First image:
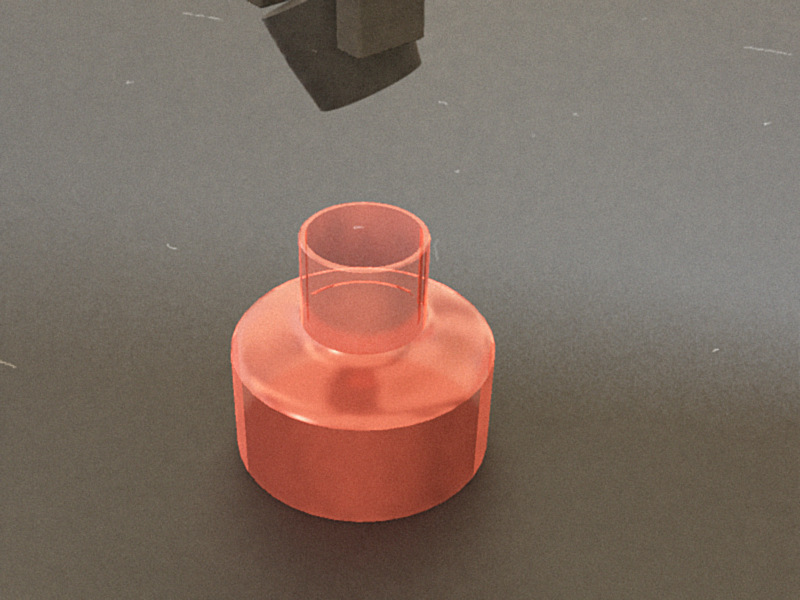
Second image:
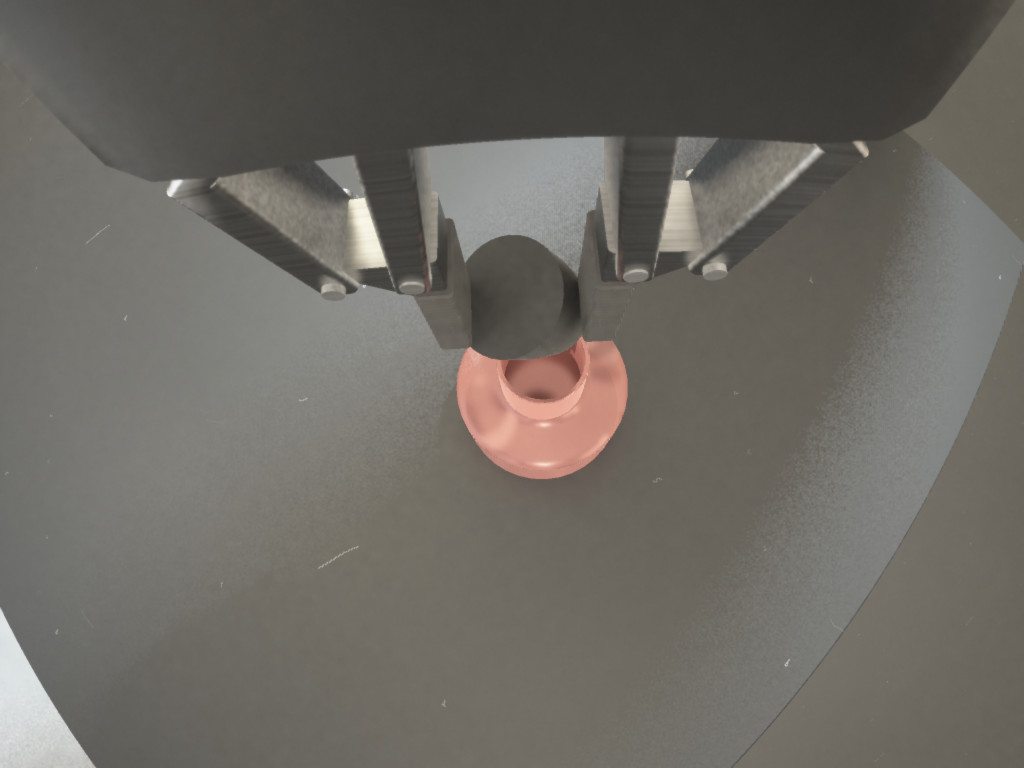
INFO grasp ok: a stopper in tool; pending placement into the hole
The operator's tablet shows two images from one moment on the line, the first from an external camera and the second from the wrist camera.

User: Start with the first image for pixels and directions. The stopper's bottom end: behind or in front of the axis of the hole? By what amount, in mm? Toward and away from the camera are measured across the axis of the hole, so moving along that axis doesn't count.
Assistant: 0.5 mm in front
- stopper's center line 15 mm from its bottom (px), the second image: (522, 302)
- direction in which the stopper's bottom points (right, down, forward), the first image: [0.42, 0.85, 0.32]
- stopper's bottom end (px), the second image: (547, 310)
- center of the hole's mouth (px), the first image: (364, 234)

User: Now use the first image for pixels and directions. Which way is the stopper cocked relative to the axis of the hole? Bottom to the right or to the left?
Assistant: right

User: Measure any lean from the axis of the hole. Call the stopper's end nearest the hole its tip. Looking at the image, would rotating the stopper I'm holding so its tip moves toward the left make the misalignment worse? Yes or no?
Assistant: No
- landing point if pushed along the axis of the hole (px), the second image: (546, 356)
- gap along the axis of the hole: 40.4 mm
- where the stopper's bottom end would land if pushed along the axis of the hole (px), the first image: (369, 235)
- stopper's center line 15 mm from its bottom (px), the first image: (342, 25)
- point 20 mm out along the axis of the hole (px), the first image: (365, 163)
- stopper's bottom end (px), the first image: (370, 85)

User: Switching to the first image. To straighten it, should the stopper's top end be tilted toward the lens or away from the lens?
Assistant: Toward the lens, 15 degrees.

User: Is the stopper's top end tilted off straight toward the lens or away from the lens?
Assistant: Away from the lens, 15 degrees.
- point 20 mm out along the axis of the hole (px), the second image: (543, 337)
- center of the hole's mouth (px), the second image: (543, 358)
